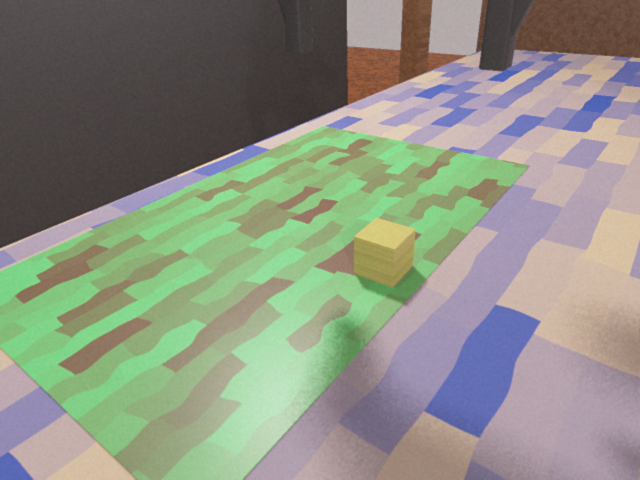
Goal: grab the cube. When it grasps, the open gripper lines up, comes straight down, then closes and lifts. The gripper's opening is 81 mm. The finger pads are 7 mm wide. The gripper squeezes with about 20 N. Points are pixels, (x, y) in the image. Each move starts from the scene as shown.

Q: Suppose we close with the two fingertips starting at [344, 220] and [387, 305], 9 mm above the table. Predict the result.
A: It slips out as the fingers close.

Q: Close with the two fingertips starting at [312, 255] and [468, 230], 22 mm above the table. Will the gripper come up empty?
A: Yes.

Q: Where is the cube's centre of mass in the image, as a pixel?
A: [384, 251]

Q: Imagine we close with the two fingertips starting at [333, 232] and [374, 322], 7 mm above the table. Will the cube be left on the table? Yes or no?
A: Yes

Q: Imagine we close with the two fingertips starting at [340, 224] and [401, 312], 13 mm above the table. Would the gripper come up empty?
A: Yes.

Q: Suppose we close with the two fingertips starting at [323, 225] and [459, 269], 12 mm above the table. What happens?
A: It's held firmly, and lifts cleanly.
